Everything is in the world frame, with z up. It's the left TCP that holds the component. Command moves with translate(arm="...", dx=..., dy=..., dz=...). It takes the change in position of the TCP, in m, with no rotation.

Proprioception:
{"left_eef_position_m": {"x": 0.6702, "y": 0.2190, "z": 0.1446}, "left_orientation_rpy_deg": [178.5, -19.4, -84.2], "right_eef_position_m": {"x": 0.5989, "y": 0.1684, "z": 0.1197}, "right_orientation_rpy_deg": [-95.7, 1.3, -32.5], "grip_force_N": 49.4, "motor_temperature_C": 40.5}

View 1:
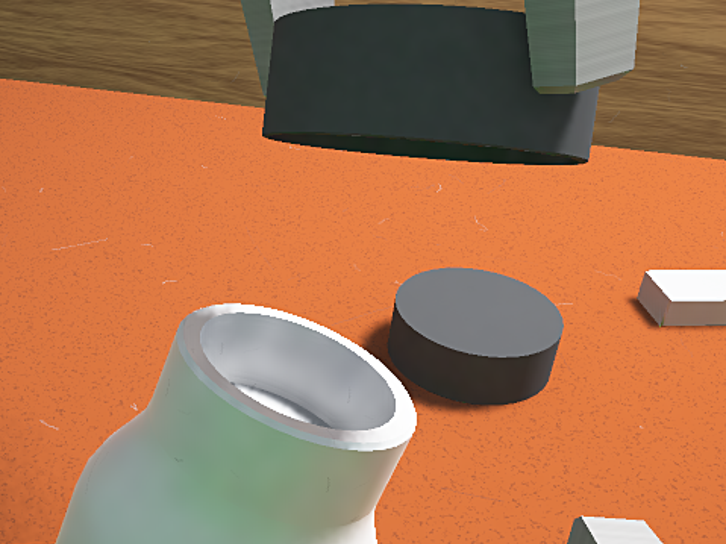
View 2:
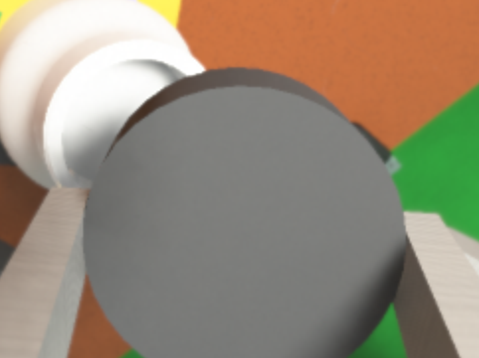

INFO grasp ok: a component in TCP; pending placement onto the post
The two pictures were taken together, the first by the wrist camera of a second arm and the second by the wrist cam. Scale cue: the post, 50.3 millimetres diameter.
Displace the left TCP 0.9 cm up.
translate(arm="left", dx=0.0000, dy=0.0000, dz=0.0090)
